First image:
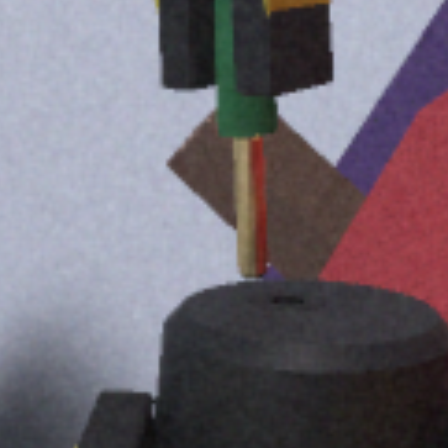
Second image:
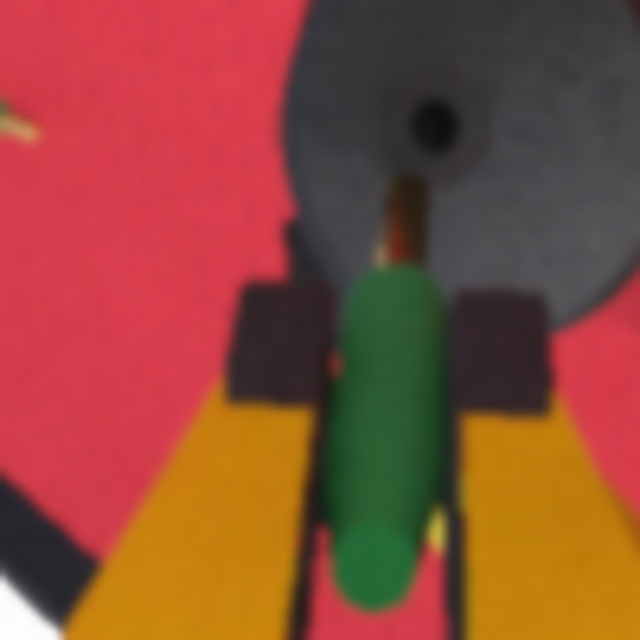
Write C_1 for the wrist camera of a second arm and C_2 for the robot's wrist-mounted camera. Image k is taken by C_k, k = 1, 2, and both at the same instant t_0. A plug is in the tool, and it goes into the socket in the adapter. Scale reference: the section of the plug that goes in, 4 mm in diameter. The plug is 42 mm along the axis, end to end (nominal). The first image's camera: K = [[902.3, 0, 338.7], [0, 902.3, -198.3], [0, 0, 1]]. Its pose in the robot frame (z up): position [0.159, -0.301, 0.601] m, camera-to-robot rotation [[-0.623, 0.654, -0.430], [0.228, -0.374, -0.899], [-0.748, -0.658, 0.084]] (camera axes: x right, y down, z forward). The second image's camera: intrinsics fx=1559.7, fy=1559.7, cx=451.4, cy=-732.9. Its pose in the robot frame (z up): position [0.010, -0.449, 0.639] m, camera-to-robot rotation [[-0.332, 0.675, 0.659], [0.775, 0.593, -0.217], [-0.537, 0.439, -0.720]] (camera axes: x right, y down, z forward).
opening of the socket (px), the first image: (287, 300)
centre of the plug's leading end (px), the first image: (253, 276)
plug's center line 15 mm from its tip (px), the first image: (248, 155)
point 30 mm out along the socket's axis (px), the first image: (299, 65)
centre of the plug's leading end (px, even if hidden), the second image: (408, 192)
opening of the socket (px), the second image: (435, 126)
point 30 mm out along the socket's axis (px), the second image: (435, 276)
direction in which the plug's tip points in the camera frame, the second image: [0.02, 0.06, 1.00]
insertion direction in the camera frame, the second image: [-0.01, 0.19, 0.98]
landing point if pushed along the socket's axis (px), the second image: (409, 178)
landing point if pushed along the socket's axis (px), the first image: (251, 302)

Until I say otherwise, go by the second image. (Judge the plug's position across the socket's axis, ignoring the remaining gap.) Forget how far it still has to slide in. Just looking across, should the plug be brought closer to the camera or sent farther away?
closer

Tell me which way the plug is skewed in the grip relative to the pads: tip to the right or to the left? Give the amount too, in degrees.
2 degrees right

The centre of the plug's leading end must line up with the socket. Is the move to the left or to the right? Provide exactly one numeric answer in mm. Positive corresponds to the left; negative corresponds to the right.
-2.3

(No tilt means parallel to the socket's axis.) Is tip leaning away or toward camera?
toward

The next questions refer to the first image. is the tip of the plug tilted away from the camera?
yes

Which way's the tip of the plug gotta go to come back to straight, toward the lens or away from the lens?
Toward
